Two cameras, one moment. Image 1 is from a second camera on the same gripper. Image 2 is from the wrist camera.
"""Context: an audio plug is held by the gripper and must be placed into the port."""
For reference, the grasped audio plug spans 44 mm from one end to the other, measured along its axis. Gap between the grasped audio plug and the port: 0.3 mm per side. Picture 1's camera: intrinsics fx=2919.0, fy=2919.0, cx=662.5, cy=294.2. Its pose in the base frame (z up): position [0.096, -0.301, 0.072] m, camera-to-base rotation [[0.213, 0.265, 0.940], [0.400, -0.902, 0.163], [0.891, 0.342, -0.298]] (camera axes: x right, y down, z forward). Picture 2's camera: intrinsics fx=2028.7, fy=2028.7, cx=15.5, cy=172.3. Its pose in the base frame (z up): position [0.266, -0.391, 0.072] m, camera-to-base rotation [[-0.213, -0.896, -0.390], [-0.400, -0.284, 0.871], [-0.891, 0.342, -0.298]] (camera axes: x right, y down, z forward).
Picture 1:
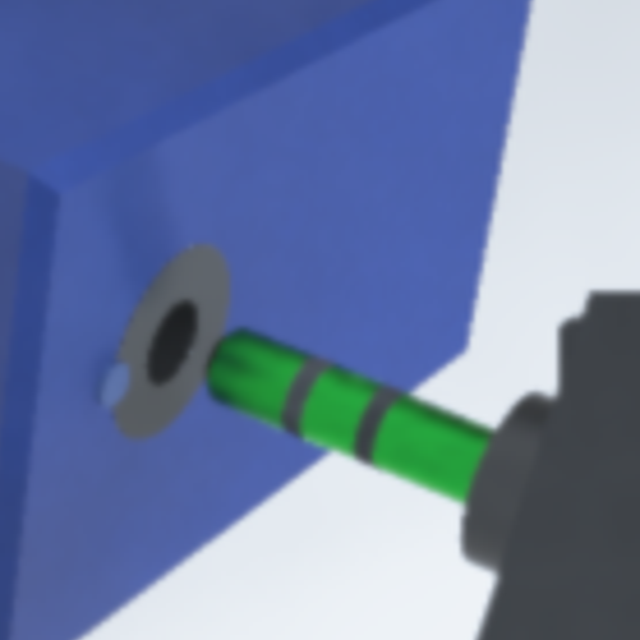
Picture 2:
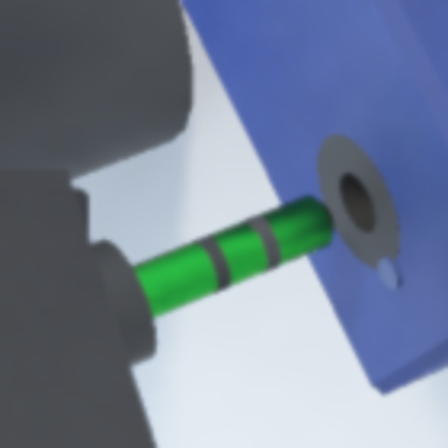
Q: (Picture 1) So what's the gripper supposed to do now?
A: It's lined up and straight, so guide it straight in.
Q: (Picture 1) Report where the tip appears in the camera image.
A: (220, 360)
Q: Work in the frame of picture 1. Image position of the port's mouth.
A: (171, 342)
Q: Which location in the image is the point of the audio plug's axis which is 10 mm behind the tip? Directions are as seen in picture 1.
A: (422, 443)
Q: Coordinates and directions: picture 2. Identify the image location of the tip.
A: (324, 217)
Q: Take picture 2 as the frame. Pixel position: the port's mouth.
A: (358, 202)
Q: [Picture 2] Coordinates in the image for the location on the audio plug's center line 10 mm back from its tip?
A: (183, 275)
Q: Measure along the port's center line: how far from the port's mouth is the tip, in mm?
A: 2 mm
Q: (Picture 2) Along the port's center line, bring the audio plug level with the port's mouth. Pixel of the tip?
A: (357, 203)
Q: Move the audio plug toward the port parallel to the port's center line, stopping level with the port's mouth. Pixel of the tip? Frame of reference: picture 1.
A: (171, 340)
